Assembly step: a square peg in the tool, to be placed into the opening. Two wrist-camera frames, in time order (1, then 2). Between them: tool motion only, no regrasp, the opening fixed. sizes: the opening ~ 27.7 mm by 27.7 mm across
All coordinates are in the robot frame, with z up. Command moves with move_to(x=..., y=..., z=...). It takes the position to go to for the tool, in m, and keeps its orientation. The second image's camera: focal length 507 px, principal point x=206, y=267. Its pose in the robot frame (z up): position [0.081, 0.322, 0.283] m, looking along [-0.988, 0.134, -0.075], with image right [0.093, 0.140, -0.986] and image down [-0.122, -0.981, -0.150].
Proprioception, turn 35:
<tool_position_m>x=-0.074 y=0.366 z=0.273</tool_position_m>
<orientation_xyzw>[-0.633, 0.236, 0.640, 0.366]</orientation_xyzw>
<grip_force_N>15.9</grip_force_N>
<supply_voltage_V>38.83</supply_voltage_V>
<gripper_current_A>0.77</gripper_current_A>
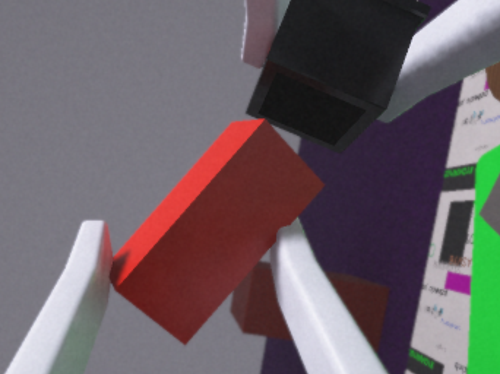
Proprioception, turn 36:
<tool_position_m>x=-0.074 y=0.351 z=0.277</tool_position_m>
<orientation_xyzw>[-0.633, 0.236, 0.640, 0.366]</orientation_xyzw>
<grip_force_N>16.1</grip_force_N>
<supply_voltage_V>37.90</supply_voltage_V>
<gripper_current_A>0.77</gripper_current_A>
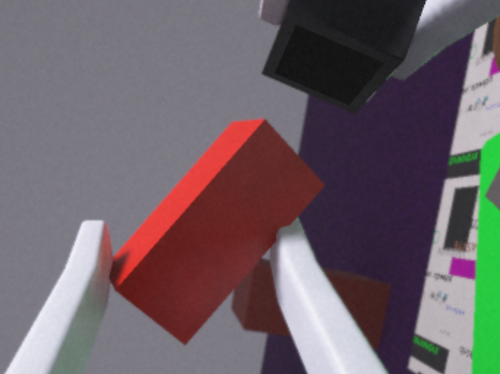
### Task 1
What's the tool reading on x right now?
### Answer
-0.074

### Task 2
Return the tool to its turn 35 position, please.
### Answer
move_to(x=-0.074, y=0.366, z=0.273)

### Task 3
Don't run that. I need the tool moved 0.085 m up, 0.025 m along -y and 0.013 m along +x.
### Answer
move_to(x=-0.061, y=0.326, z=0.362)
